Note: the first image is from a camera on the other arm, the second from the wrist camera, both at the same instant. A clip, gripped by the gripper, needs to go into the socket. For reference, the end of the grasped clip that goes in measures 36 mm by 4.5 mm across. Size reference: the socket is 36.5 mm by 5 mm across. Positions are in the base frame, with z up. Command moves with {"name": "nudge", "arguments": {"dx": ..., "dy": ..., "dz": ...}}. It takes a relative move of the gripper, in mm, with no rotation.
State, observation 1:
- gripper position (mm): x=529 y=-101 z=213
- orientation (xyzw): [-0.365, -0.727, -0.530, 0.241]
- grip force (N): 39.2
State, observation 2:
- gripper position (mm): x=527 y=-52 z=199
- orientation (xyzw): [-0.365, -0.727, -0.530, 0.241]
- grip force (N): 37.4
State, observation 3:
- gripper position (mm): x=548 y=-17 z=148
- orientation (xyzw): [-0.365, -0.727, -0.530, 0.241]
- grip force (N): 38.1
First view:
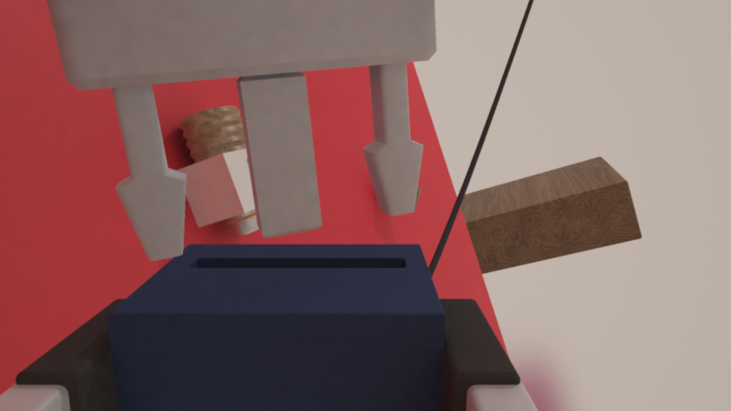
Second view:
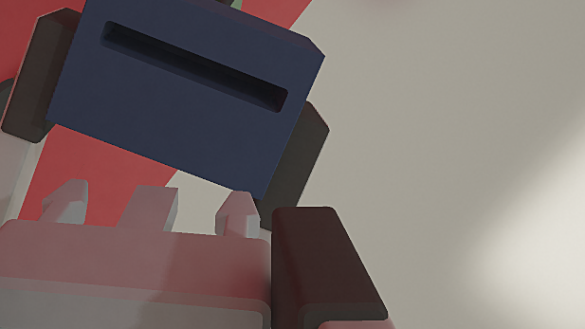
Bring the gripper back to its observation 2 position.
{"name": "nudge", "arguments": {"dx": -21, "dy": -35, "dz": 51}}
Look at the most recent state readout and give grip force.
38.1 N
